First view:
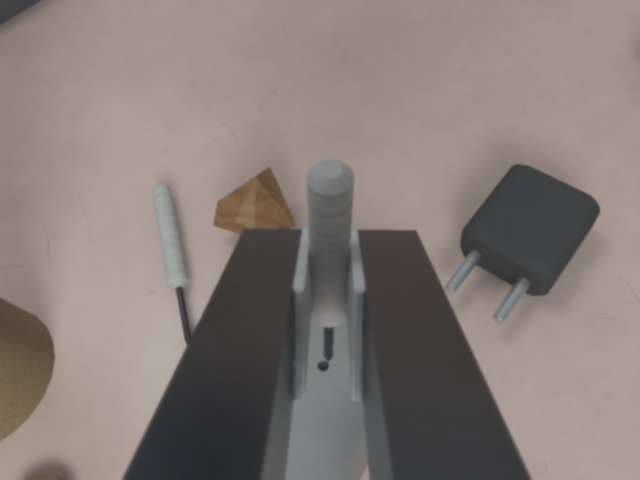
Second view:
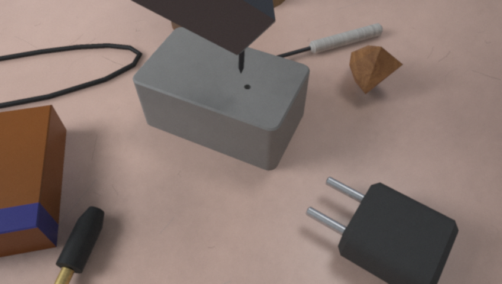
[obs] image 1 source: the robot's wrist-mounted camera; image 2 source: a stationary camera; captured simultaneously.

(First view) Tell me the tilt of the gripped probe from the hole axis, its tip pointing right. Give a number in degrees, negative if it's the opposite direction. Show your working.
Tip at (328, 361)
50 mm back along its center line: (329, 261)
If it were straight, that would be at (306, 272)
The difference has a component of 25.7 px right
At about 4.96 px/mm, that's 25.7 / 4.96 = 5.2 mm
Its top leans asin(5.2 / 50) = 6° that way, so its tip points left
=> -6

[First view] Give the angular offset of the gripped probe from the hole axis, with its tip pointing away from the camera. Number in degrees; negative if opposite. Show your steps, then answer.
Tip at (328, 361)
50 mm back along its center line: (329, 261)
If it were straight, that would be at (306, 272)
The difference has a component of 5.2 px farther from the camera
At about 4.3 px/mm, that's 5.2 / 4.3 = 1.2 mm
Its top leans asin(1.2 / 50) = 1° that way, so its tip points closer to the camera
=> -1

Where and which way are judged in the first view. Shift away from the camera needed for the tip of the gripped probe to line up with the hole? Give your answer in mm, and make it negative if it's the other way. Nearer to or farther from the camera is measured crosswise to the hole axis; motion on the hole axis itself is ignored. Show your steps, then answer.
The first view: tip at (328, 361), hole at (323, 365)
The second view: tip at (240, 73), hole at (247, 86)
Let g be the gap along the axis, d the offset away from the first view's camera, and s the offset to the right in the first view
s ≈ 1.7 mm
In the first view it looks 0.7 mm out along the axis: 0.35 g + 0.93 d - 0.01 s = 0.7
In the second view it looks 6.1 mm out along the axis: 0.69 g + 0.22 d - 0.68 s = 6.1
Solving: g = 11.7 mm, d = -3.6 mm
=> +3.6

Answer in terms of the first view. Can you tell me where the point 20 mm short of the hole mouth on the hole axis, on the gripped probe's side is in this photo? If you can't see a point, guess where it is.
(315, 338)

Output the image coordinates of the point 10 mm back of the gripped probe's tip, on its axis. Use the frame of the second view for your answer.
(241, 58)

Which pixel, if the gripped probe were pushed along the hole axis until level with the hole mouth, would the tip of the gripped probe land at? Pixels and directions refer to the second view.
(241, 91)

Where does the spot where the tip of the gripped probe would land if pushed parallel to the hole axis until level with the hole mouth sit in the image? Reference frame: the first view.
(332, 375)
